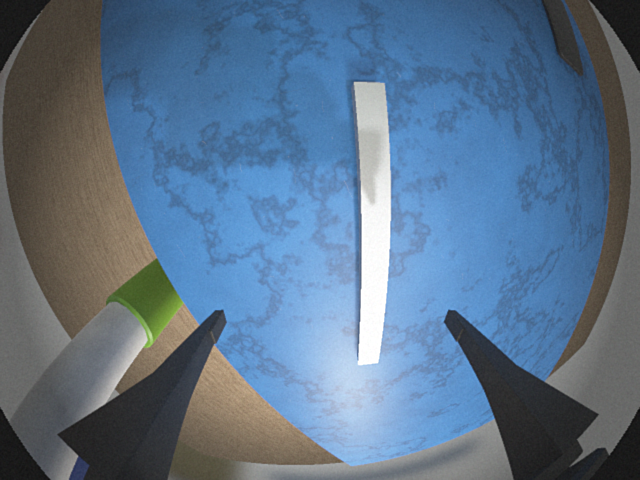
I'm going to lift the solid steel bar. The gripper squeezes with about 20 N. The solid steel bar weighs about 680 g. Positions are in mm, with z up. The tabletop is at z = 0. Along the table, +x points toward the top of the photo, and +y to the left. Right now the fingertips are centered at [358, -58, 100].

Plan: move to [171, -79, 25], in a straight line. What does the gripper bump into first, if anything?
Nothing

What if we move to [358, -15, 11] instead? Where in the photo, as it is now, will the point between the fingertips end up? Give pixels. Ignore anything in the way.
[276, 244]

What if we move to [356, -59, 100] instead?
[342, 325]

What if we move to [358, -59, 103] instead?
[342, 326]

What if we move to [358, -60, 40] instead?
[335, 260]
